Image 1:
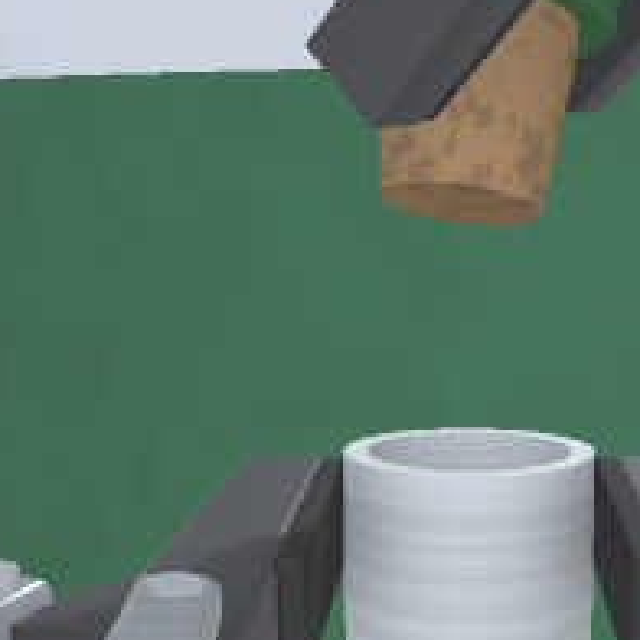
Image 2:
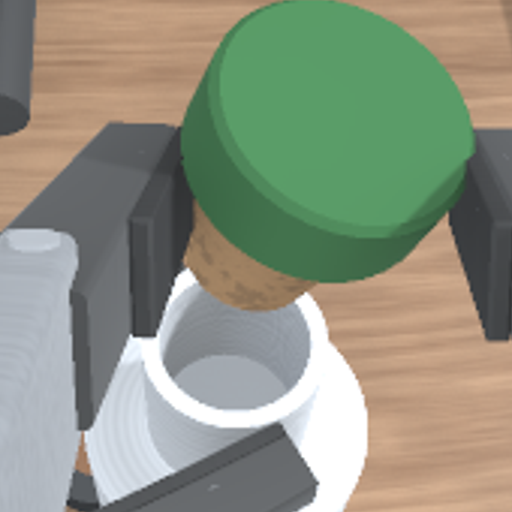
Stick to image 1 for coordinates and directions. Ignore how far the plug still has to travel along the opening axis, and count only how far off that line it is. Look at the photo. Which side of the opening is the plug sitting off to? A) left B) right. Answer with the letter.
A
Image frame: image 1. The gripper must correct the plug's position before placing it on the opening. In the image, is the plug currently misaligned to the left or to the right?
To the left
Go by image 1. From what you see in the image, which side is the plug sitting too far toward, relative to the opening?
The left
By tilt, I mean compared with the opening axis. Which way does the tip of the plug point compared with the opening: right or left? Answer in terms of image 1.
Left
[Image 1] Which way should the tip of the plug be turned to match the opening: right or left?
Right
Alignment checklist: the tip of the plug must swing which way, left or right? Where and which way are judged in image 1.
right
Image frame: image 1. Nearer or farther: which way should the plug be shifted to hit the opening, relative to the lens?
Nearer
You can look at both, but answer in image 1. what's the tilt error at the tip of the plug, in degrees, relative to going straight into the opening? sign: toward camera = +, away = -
+13.4°
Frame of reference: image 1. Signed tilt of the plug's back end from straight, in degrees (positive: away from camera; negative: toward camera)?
+13.4°
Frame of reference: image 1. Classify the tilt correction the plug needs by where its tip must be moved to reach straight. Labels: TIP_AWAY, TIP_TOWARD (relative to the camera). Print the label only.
TIP_AWAY
